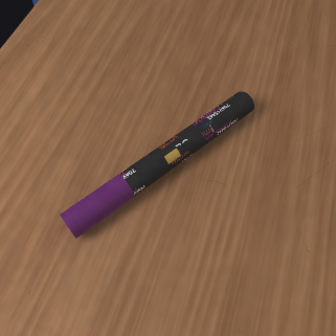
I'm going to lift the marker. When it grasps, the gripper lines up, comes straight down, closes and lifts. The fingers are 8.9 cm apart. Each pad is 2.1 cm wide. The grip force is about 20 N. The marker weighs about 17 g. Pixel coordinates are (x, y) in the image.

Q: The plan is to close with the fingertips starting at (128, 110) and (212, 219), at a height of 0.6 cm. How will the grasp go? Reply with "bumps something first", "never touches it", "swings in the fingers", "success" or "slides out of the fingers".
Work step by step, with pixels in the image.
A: Way in: clear.
The fingers overlap it by 1.0 cm from their tips.
Width at the pads: 1.7 cm
Once gripped, the pads press on it head-on.
Weight: about 17 g
Center of mass: (164, 158), 0.1 cm horizontally from the middle of where it's gripped
The pads can hold that.
Answer: success
